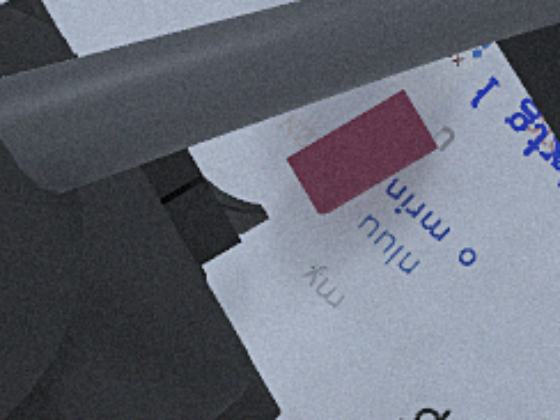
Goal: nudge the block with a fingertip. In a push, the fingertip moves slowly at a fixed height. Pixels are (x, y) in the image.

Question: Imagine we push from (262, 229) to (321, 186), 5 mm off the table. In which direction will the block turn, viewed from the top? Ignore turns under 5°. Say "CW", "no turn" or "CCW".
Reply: no turn

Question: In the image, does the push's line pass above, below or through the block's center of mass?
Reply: Through it

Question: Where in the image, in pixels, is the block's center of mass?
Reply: (364, 153)

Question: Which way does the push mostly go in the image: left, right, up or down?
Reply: right
